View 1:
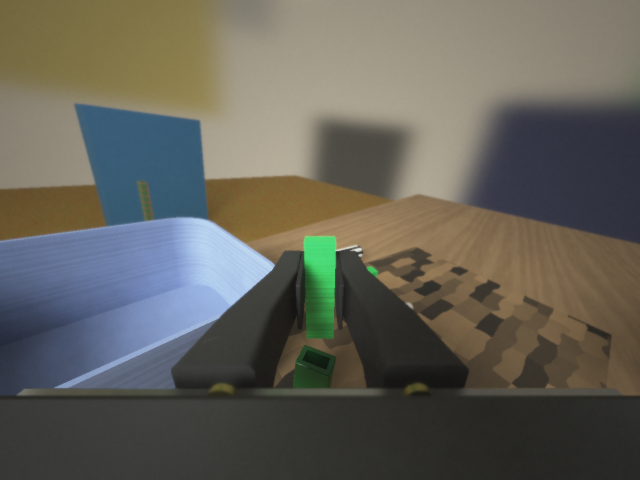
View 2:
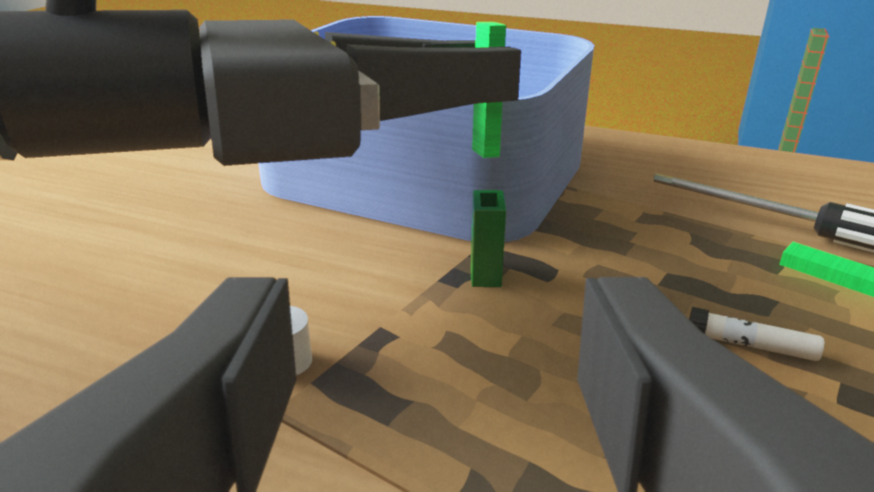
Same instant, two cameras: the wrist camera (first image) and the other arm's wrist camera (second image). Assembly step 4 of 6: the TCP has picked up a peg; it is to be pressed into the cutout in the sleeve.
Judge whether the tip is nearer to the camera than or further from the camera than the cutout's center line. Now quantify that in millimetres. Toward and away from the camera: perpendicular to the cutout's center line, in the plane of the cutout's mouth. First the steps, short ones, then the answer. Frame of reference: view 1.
View 1: tip at [319, 333], cutout at [316, 359]
View 2: tip at [485, 153], cutout at [489, 199]
Let g be the gap along the axis, d the offset away from view 1's camera, and s the offset to the right in view 1
s ≈ -0.2 mm
In view 1 it looks 11.6 mm out along the axis: 0.64 g + 0.77 d = 11.6
In view 2 it looks -2.3 mm across the axis (right is positive): 0.96 d + 0.29 s = -2.3
Solving: g = 20.9 mm, d = -2.3 mm
Answer: Nearer, 2.3 mm
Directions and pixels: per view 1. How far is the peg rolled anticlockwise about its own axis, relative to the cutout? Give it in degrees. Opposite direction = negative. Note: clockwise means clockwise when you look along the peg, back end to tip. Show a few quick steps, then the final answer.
Across its tip, its midline runs from [306, 333] to [333, 333]
Matched to the cutout, that would run from [307, 330] to [332, 336]
So it's rolled about 19° anticlockwise
Answer: 19
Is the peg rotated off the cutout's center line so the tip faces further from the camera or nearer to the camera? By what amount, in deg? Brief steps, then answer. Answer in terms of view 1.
Tip at [319, 333]
50 mm back along its center line: [319, 239]
If it were straight, that would be at [333, 242]
The difference has a component of 1.8 px further from the camera
At about 0.95 px/mm, that's 1.8 / 0.95 = 1.9 mm
Its back end leans asin(1.9 / 50) = 2° that way, so its tip points nearer to the camera
Answer: Nearer, 2°
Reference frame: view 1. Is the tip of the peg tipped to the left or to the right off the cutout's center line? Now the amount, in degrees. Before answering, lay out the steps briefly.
Tip at [319, 333]
50 mm back along its center line: [319, 239]
If it were straight, that would be at [333, 242]
The difference has a component of 14.3 px to the left
At about 2.4 px/mm, that's 14.3 / 2.4 = 6.0 mm
Its back end leans asin(6.0 / 50) = 7° that way, so its tip points to the right
Answer: Right, 7°
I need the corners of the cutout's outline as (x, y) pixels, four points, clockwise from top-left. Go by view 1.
[307, 349], [330, 358], [326, 369], [302, 360]
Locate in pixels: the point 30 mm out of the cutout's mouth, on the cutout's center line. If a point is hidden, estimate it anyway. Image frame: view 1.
[323, 316]
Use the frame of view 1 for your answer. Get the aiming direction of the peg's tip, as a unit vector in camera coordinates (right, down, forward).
[0.00, 0.94, 0.35]
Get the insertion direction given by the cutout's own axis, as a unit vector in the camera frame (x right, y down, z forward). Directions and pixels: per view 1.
[-0.11, 0.91, 0.40]
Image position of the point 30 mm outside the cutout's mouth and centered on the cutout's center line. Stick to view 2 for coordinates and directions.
[492, 132]
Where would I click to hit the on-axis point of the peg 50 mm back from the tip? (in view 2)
[491, 23]
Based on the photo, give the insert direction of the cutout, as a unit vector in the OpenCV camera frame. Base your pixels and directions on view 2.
[0.00, 0.87, 0.50]
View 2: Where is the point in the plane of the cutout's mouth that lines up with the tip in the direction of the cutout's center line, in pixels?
[483, 199]
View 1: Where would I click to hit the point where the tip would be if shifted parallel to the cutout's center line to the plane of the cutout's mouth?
[315, 362]
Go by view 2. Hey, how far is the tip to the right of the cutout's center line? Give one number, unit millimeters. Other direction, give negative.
-2.3
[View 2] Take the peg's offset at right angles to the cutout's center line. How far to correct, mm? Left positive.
-2.3 mm
